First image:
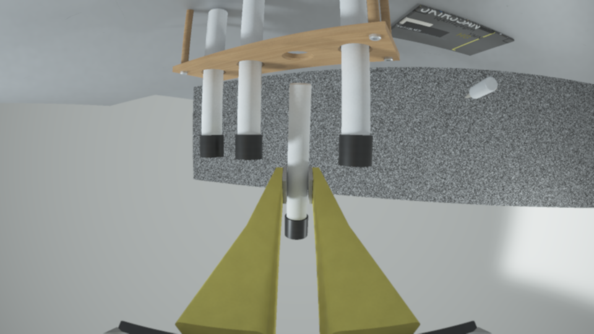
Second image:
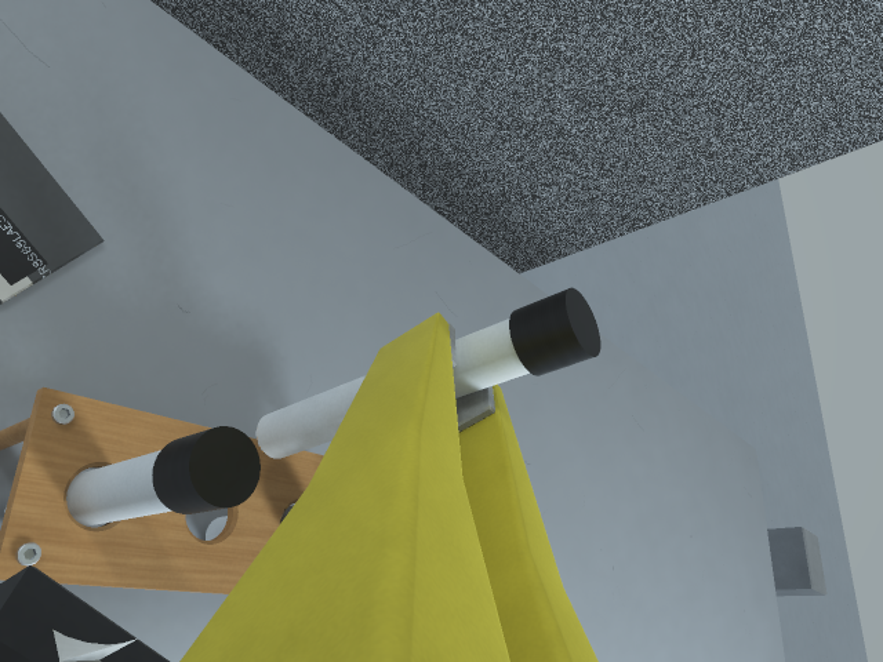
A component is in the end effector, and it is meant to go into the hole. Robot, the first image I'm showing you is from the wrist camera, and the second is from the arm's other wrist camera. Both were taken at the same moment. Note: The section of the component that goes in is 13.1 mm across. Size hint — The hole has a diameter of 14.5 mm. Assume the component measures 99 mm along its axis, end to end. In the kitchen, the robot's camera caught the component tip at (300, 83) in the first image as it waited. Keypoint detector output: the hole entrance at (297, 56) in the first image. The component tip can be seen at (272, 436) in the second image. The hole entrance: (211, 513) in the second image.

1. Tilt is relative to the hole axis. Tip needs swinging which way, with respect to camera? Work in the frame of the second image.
Away from the camera.
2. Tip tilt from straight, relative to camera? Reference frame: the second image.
7° toward the camera.
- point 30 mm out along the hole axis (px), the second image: (278, 502)
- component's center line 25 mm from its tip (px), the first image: (299, 124)
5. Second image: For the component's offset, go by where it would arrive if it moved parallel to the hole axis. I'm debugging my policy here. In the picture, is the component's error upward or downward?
Upward
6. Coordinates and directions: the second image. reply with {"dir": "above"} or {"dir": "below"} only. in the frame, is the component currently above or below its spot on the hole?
{"dir": "above"}
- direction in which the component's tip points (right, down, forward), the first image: [0.03, -0.97, -0.24]
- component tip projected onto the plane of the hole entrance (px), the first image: (300, 67)
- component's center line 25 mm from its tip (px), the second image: (335, 413)
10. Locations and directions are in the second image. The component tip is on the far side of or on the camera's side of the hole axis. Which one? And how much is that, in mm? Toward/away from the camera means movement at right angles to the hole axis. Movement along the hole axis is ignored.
16.5 mm to the far side
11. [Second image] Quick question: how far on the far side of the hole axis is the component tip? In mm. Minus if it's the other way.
+16.5
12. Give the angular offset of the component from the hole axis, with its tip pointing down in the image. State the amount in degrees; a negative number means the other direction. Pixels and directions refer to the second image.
+4
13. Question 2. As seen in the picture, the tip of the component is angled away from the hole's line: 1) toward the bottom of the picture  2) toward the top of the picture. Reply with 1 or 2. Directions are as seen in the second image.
1
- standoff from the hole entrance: 10.0 mm
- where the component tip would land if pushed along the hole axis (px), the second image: (252, 442)
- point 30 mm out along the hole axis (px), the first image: (296, 112)
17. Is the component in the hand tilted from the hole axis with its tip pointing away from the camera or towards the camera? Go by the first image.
towards
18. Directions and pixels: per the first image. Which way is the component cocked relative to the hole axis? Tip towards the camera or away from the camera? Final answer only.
towards
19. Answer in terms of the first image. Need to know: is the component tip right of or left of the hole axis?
right
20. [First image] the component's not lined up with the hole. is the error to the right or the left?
to the right
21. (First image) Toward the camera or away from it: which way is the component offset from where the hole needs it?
Away
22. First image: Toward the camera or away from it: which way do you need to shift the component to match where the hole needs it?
Toward
